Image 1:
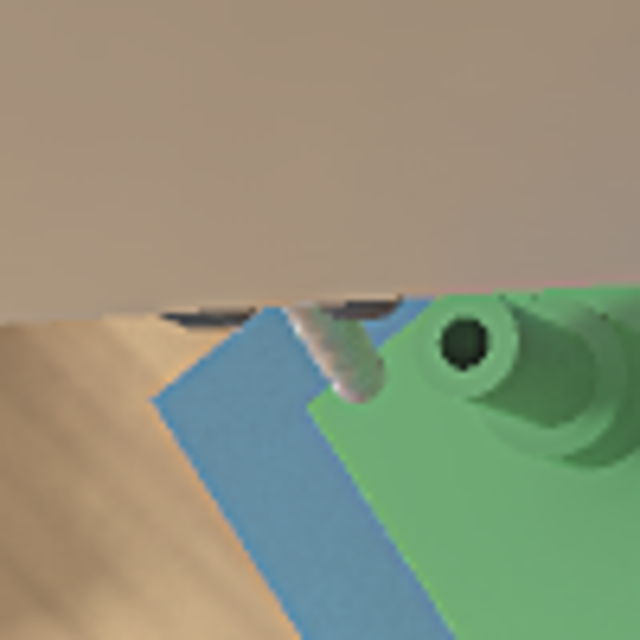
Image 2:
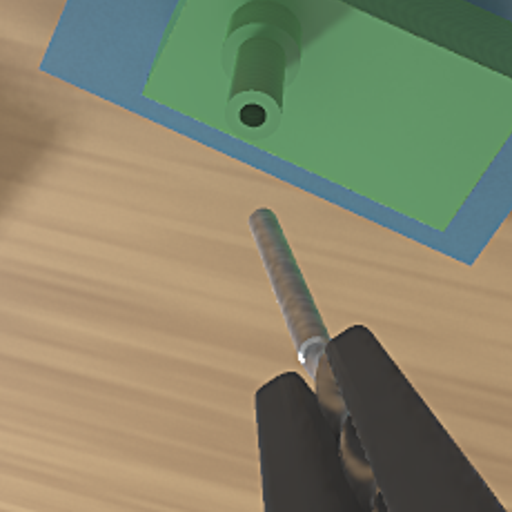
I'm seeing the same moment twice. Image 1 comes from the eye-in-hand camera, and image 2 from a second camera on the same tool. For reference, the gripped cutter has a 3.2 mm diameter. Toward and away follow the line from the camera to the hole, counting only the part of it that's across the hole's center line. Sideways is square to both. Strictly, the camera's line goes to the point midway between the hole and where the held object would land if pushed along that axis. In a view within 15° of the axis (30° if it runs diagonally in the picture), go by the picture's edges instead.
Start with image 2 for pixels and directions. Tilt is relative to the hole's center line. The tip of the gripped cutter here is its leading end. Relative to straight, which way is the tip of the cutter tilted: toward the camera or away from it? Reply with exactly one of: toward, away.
away
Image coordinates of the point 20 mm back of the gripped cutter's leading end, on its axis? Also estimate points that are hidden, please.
x=301, y=314
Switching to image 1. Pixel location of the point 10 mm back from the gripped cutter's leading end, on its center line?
x=339, y=342
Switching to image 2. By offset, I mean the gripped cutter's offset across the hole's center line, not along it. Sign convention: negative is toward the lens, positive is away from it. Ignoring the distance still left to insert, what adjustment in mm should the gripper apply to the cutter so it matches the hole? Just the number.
-3.5
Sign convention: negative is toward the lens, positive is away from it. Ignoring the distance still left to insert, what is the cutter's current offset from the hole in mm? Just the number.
3.5
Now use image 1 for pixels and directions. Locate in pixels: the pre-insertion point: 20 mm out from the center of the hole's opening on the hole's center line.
x=336, y=291
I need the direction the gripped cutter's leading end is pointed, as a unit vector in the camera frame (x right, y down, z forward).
[0.03, 0.11, 0.99]
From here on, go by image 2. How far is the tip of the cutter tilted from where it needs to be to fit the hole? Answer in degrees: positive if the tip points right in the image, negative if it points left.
-12°
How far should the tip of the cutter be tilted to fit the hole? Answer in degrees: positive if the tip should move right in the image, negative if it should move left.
+12°
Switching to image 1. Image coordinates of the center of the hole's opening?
x=464, y=343
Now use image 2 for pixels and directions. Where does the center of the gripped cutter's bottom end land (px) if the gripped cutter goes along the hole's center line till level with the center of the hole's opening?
x=270, y=142
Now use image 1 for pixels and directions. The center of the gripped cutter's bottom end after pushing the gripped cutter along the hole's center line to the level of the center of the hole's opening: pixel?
x=464, y=411
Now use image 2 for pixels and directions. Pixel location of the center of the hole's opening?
x=252, y=115
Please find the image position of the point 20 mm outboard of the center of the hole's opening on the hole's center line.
x=239, y=208
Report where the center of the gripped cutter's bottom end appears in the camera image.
x=262, y=220
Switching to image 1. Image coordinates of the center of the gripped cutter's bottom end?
x=359, y=376
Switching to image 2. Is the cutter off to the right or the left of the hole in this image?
The right
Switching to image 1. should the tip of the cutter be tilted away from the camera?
no
